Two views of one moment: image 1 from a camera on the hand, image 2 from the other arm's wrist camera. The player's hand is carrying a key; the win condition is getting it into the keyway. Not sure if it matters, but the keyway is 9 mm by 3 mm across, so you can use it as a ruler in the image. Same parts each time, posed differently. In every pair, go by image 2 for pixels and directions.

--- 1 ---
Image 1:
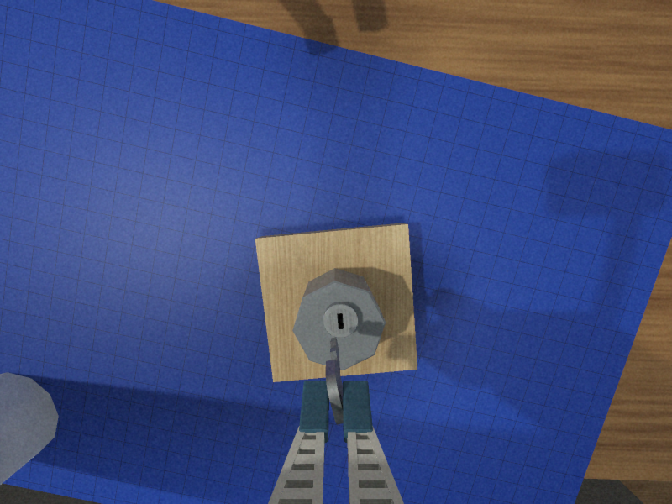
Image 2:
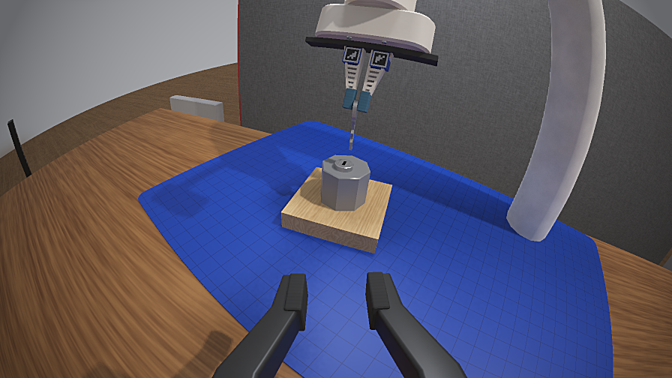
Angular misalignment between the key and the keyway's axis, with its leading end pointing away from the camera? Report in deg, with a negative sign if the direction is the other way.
-5
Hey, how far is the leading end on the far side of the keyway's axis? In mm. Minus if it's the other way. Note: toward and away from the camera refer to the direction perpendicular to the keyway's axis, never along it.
+3
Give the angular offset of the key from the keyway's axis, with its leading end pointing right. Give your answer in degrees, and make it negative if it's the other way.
0
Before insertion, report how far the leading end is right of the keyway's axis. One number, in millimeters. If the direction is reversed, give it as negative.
+5
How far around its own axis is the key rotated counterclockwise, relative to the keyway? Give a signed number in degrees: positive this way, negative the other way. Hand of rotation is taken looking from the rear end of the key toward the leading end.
+7

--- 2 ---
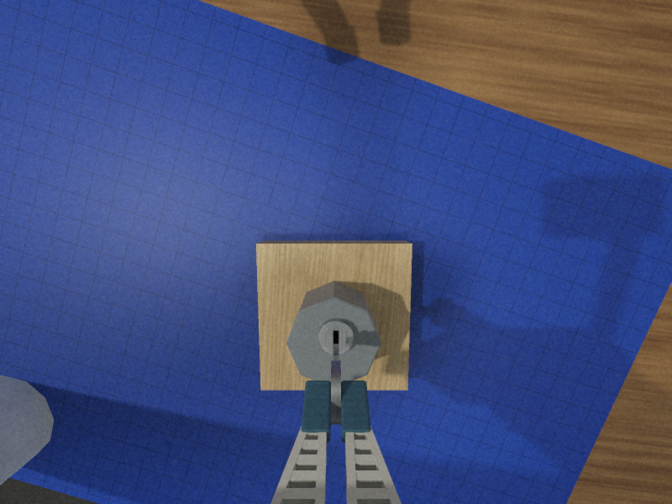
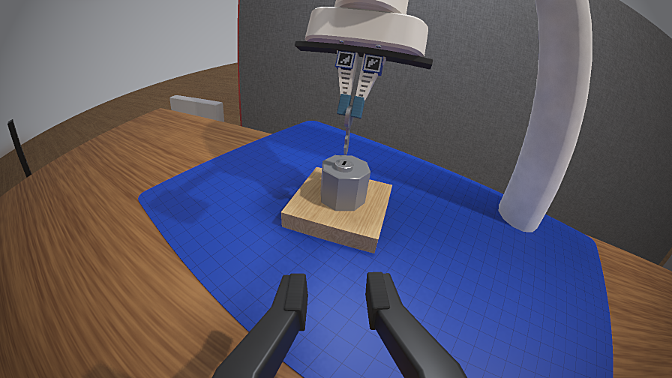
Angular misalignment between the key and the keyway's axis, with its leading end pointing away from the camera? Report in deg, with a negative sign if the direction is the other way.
0
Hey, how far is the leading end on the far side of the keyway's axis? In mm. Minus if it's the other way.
0
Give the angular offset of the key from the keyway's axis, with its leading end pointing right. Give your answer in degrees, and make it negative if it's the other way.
0
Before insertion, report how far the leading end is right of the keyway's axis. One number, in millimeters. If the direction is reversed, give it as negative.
0
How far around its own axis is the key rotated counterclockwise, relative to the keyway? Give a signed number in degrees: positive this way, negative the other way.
0

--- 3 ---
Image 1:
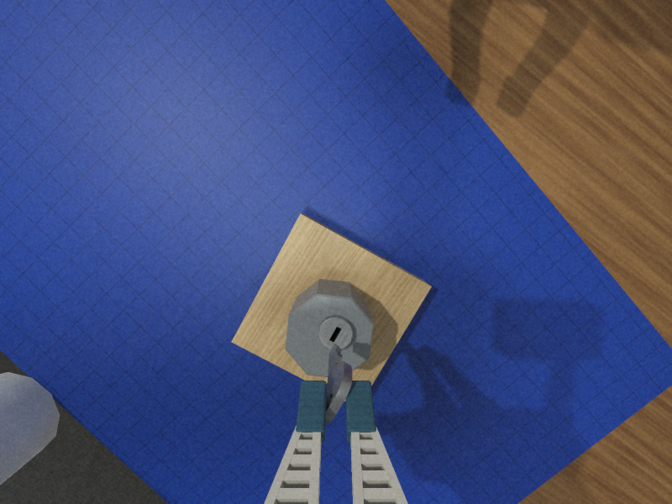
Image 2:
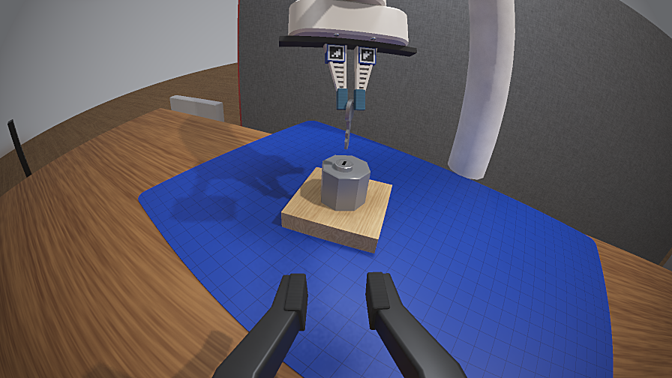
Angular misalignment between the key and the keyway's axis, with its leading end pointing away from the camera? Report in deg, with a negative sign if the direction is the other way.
0
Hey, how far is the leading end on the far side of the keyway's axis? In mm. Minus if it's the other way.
0
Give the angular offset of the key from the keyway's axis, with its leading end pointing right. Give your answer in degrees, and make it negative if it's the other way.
0
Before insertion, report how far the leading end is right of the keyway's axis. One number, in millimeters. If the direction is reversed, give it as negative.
0
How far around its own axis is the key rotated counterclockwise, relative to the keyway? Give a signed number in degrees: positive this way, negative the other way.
0

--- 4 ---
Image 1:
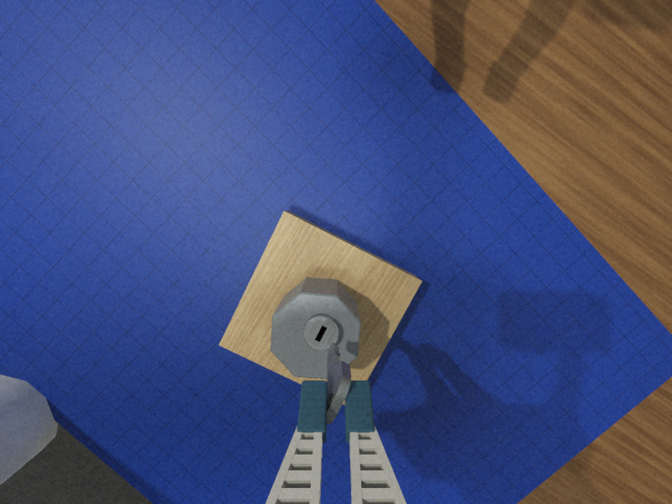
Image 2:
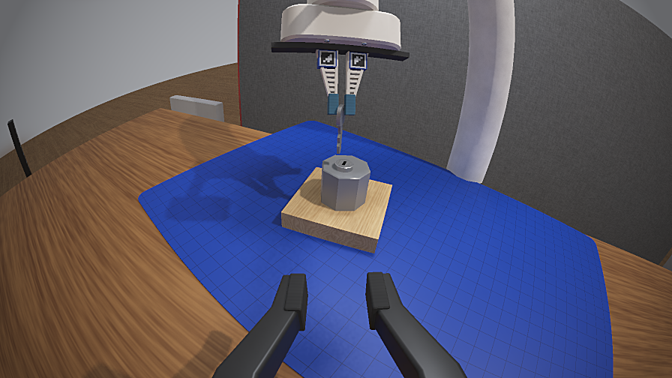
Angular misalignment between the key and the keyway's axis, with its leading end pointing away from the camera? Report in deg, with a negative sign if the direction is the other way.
0
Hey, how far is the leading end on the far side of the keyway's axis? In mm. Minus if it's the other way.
+1
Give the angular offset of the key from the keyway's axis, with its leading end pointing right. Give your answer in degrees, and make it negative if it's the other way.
+1
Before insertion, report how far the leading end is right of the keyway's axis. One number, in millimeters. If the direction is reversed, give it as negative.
-7
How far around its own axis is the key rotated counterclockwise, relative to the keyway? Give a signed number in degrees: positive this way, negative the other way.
+1
